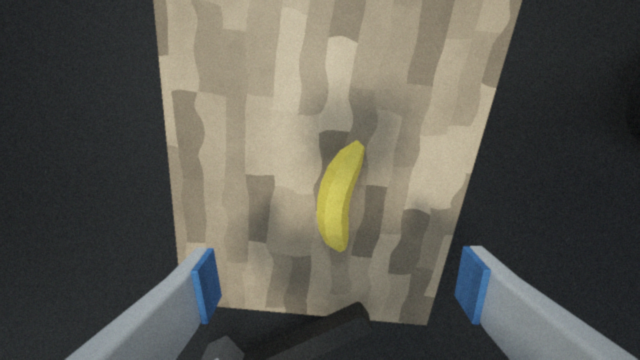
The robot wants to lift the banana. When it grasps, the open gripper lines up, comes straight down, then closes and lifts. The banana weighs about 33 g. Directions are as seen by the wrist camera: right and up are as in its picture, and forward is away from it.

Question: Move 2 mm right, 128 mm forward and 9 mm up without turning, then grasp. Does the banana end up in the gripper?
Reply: Yes.

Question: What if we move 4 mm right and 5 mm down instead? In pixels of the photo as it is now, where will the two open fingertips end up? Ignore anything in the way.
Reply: (228, 284) and (468, 284)

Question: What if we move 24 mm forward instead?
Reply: (238, 254) and (431, 253)
